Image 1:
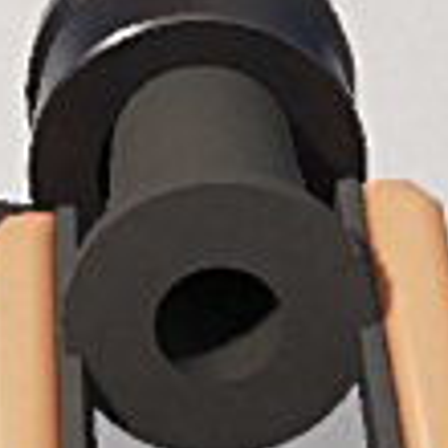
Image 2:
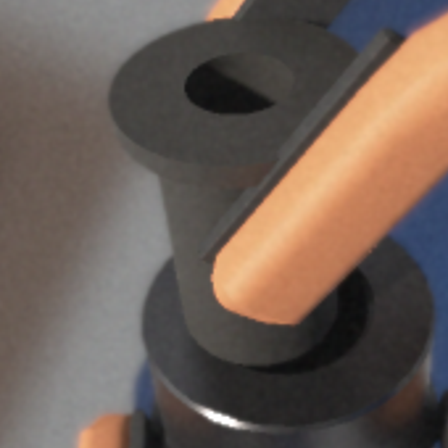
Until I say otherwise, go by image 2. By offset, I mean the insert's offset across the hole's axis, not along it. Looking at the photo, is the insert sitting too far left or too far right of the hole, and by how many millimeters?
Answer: Too far left, 2.5 mm
